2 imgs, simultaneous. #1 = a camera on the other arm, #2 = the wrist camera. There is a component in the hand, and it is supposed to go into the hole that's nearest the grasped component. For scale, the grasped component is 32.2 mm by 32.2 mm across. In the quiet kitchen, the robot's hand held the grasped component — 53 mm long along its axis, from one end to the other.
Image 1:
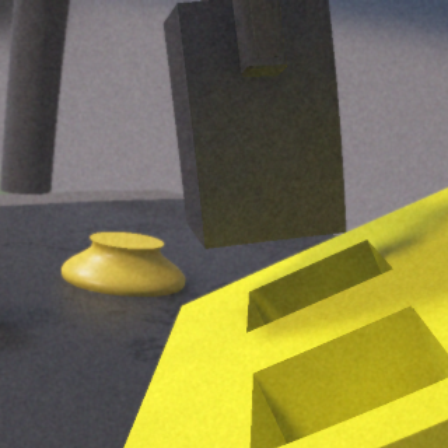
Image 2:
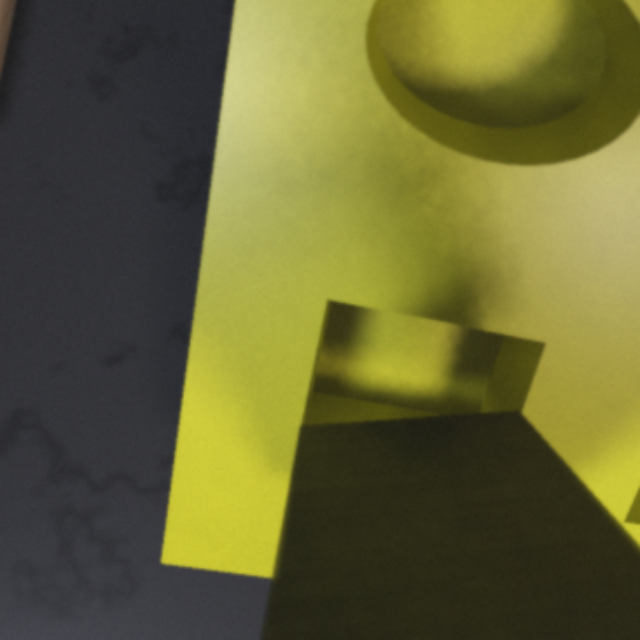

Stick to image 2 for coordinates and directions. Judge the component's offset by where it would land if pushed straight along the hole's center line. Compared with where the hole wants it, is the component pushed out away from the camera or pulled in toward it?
Pushed out
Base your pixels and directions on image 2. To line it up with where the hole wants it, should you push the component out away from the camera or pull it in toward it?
Pull in
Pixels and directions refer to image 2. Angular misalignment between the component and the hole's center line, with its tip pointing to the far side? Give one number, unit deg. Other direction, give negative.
20
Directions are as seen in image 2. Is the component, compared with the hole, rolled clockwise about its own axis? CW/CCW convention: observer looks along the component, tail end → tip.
no
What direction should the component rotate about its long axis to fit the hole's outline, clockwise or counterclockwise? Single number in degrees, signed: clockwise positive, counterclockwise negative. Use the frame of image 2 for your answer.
13
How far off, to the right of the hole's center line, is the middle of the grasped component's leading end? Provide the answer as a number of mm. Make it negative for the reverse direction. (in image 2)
0.3
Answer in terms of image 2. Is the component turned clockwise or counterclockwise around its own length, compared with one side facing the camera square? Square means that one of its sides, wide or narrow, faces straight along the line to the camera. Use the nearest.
clockwise
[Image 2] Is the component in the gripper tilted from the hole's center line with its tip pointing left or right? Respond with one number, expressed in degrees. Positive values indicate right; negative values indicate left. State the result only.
-7
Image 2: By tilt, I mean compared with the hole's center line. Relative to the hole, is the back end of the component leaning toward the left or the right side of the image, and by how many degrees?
Toward the right side, 7 degrees
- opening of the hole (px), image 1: (313, 281)
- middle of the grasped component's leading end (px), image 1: (260, 226)
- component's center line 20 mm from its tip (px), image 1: (253, 144)
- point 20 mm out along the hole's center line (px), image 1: (279, 208)
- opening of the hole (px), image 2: (414, 412)
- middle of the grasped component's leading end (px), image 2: (414, 526)
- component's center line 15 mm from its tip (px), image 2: (427, 585)
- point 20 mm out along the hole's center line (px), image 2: (412, 503)
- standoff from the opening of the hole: 18.2 mm
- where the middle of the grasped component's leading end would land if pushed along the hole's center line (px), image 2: (415, 442)
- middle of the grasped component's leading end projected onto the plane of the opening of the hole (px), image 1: (291, 292)
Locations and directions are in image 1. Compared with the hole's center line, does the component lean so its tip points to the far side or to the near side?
far side
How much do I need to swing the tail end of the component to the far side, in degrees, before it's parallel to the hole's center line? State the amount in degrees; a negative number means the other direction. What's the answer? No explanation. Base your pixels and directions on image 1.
4
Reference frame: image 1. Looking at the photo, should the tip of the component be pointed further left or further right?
It should be pointed further right.
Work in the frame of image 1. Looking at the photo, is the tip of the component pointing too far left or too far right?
It's pointing too far left.
